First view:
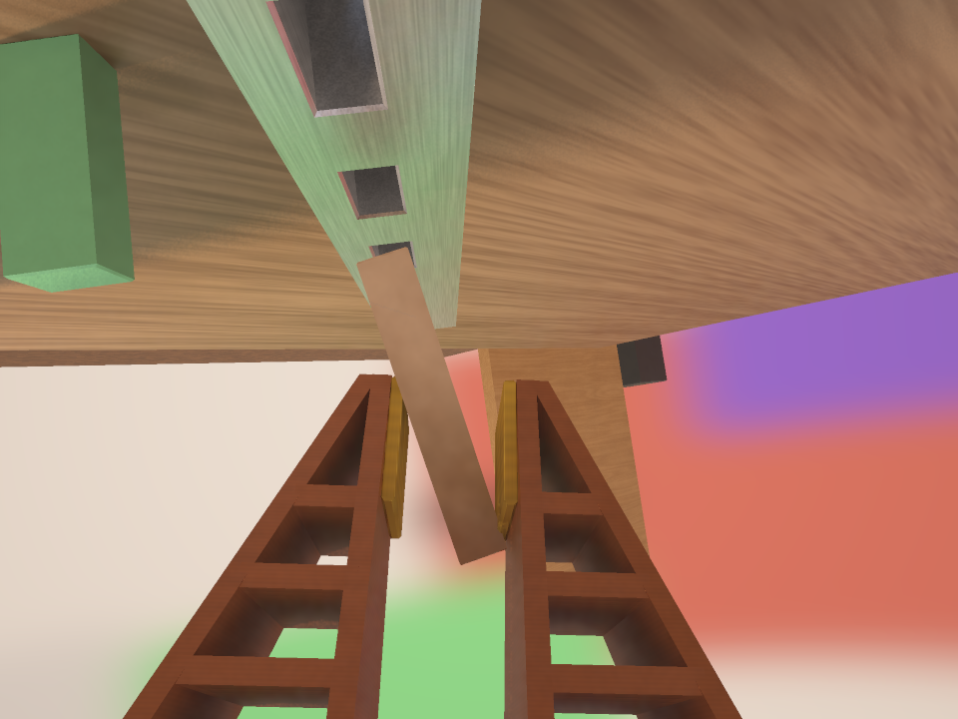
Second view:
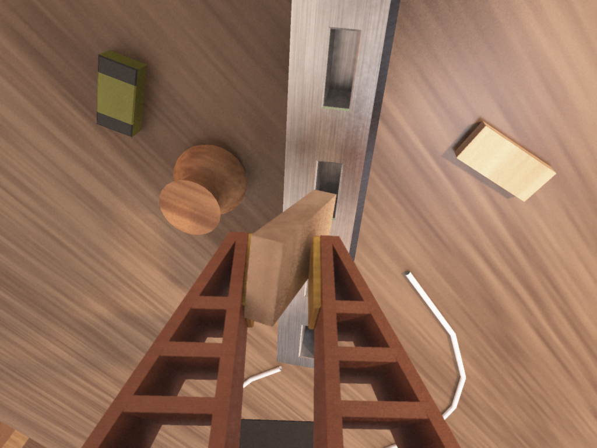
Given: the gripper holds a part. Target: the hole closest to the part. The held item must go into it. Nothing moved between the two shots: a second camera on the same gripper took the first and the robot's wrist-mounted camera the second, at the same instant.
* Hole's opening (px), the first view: (375, 195)
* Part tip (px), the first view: (383, 255)
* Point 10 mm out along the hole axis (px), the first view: (384, 267)
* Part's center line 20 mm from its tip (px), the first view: (433, 402)
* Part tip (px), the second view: (320, 222)
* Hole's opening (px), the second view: (326, 191)
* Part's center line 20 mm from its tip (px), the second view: (295, 247)
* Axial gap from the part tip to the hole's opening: 9.4 mm
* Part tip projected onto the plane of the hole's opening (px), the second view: (324, 204)
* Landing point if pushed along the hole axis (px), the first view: (374, 183)

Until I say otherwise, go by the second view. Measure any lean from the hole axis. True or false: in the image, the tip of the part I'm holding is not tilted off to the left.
True

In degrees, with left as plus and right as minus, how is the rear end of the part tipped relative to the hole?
+12°

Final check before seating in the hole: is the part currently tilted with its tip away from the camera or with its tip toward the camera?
It is tilted with its tip 14° away from the camera.

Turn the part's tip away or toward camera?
toward

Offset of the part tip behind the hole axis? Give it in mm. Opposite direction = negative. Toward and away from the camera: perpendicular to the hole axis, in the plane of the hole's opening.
4.3

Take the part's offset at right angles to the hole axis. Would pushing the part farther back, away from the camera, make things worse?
Yes

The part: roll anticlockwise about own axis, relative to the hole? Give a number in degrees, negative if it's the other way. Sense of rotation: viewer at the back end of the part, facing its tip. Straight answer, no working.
-1

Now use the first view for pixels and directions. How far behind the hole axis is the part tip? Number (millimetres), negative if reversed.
-4.3

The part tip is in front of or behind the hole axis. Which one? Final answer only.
In front
